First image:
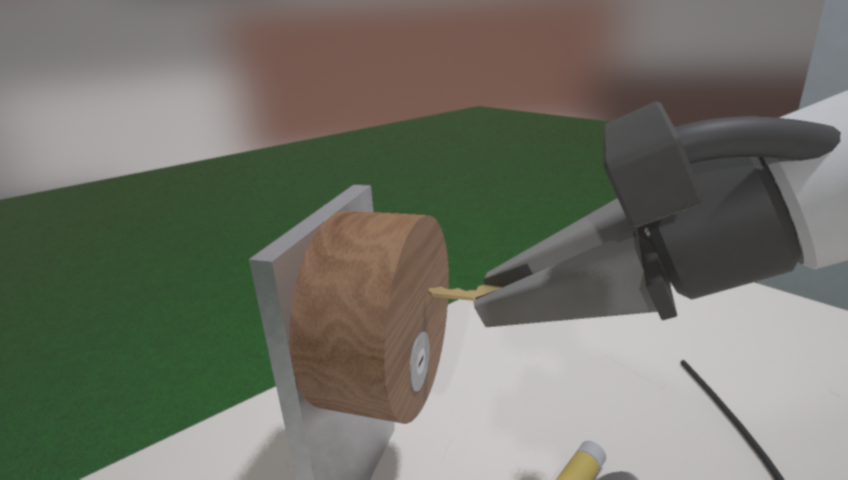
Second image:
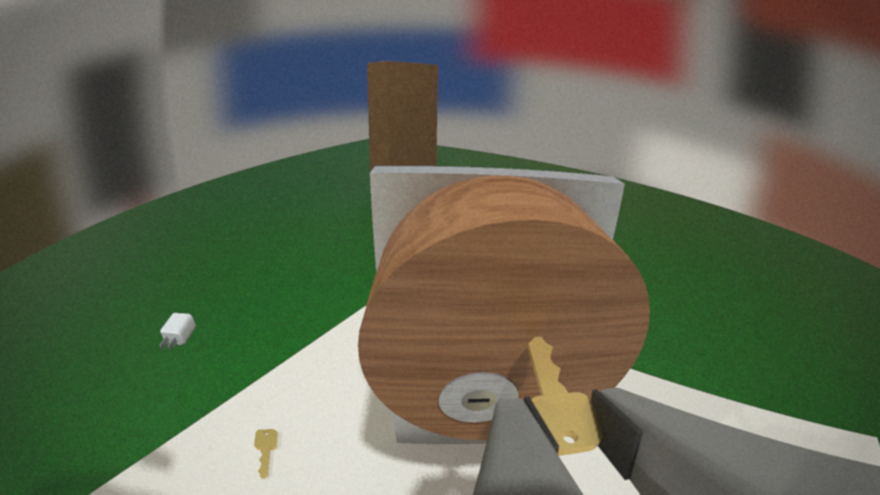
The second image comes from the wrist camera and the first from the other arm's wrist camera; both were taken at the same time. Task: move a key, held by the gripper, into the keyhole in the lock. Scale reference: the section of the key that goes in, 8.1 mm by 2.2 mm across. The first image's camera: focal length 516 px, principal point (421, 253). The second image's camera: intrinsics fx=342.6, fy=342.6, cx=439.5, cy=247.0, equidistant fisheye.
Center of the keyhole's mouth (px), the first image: (420, 361)
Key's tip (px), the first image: (429, 290)
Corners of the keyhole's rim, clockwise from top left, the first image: (423, 354), (423, 358), (418, 368), (418, 364)
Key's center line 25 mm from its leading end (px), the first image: (474, 295)
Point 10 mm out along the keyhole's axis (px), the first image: (438, 363)
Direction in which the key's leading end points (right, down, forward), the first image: [-0.95, -0.08, 0.29]
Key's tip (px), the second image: (537, 339)
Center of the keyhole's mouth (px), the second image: (478, 400)
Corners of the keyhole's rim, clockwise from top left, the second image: (468, 398), (490, 398), (489, 402), (467, 402)
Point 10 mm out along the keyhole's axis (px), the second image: (480, 420)
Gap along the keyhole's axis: 1.2 mm
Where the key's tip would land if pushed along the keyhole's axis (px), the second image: (536, 336)
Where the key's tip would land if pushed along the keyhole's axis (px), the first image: (426, 290)
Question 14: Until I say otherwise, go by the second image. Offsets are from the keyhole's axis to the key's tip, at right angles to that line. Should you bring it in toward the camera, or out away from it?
Out away from it
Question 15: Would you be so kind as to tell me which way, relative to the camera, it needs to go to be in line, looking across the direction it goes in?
Away from the camera
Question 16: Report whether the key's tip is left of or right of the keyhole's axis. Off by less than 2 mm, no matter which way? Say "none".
Right
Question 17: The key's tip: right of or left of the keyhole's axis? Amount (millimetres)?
Right, 25.7 mm
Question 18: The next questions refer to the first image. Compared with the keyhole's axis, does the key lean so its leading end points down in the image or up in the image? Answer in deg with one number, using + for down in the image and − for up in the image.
0.0
